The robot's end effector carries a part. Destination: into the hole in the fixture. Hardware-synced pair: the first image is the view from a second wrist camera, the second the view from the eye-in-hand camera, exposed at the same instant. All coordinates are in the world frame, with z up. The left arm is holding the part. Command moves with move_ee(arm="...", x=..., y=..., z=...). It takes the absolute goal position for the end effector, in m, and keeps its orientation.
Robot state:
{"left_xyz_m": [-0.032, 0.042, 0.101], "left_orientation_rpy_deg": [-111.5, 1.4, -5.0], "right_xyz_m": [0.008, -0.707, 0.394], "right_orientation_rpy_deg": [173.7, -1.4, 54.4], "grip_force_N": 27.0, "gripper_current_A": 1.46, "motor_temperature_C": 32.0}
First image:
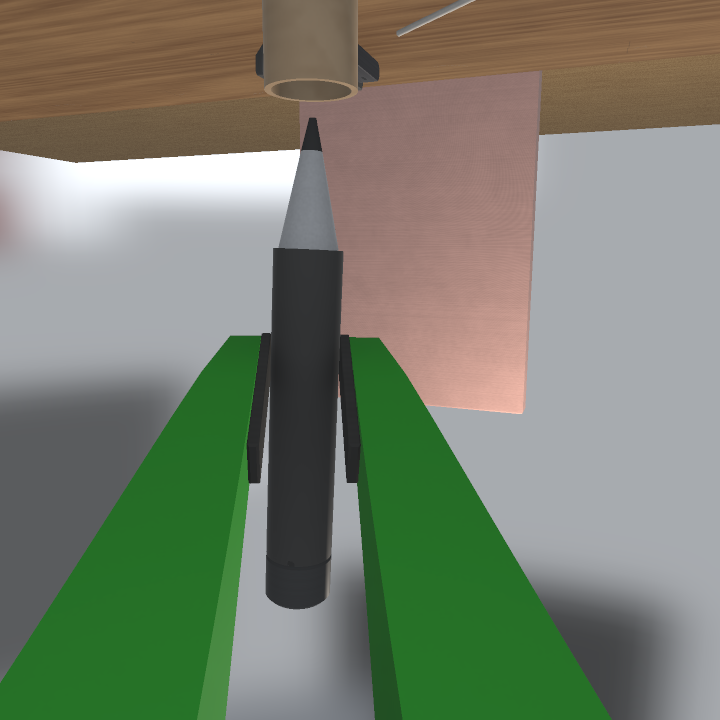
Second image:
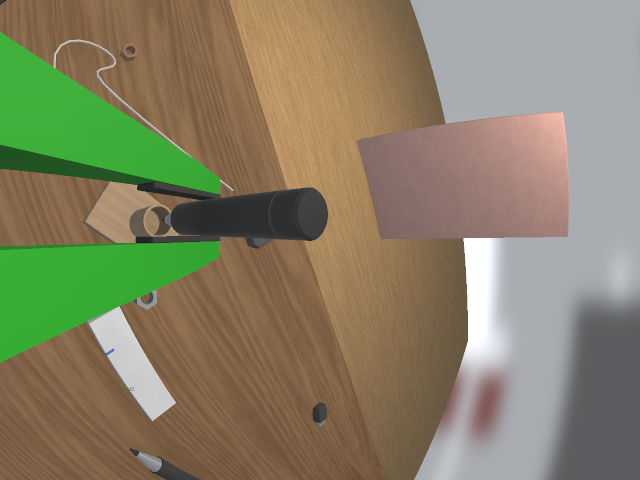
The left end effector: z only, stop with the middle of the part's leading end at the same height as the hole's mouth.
move_ee(arm="left", x=-0.032, y=0.042, z=0.095)
